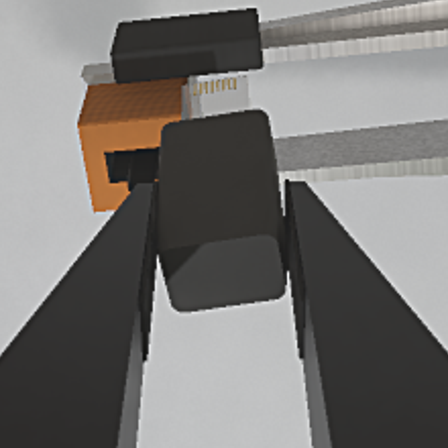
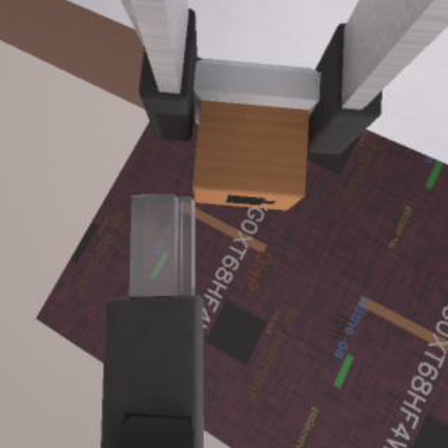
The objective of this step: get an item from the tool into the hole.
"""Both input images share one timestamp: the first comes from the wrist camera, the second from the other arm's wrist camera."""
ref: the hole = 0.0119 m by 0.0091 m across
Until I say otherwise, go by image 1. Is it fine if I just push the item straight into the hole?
No. Tilt the item's back end 6 deg closer to the camera, pivoting on its tip. Twist it 4 deg clockwise, as seen from its back end. Move the item 13.6 mm left and 17.7 mm farther from the camera. Then slide it straight in.
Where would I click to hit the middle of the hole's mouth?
(138, 165)
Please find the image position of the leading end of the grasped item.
(218, 94)
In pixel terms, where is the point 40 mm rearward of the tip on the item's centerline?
(222, 254)
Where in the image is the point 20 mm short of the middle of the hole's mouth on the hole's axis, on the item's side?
(128, 229)
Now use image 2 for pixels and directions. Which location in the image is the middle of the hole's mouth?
(244, 200)
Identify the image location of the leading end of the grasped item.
(158, 199)
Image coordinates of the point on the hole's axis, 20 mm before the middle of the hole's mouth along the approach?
(236, 310)
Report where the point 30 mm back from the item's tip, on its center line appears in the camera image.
(156, 402)
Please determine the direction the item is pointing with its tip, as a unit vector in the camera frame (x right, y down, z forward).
[-0.02, -0.97, 0.25]
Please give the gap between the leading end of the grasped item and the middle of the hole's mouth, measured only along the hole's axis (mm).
3.2 mm
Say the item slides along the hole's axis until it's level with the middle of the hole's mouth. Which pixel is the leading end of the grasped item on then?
(161, 179)
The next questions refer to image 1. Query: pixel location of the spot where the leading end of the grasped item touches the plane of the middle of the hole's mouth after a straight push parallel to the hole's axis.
(217, 86)
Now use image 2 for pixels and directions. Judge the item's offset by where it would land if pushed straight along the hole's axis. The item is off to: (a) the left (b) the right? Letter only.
a
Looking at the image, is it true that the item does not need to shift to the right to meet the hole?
No
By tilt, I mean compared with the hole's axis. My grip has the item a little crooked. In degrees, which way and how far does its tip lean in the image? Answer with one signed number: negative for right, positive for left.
6°
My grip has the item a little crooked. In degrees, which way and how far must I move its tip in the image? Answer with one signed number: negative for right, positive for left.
-6°
